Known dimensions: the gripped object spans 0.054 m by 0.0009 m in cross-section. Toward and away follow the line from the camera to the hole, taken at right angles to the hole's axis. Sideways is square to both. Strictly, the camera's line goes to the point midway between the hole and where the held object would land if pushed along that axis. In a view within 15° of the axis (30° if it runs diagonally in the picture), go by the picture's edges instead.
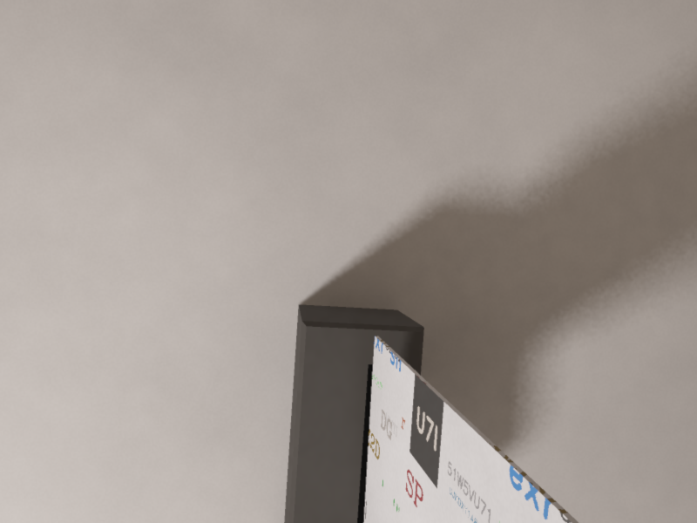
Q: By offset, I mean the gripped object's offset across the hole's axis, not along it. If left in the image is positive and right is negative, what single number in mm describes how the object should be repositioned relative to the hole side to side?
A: +4.1 mm
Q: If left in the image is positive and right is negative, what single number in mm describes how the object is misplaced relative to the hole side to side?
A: -4.1 mm
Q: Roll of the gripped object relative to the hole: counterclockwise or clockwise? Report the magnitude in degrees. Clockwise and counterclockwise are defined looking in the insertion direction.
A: 2° counterclockwise
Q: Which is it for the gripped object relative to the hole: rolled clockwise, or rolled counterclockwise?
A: Counterclockwise
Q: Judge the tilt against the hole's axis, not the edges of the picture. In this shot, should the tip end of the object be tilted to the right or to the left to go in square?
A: It should be tilted to the right.
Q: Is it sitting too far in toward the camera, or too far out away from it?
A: Too far in toward the camera
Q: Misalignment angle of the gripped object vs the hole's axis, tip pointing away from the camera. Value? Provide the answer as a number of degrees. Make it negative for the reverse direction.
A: -9
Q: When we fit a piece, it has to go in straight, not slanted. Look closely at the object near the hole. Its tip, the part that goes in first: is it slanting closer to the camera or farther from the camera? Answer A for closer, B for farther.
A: A
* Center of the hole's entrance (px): [365, 465]
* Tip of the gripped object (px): [370, 434]
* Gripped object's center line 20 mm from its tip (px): [395, 473]
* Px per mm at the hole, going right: 3.7
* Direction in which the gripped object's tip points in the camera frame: [-0.26, -0.16, 0.95]
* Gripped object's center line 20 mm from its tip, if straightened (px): [383, 465]
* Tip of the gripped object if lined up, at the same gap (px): [368, 472]
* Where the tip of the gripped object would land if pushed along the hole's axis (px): [367, 428]
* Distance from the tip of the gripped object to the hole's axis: 10.3 mm
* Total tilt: 11°
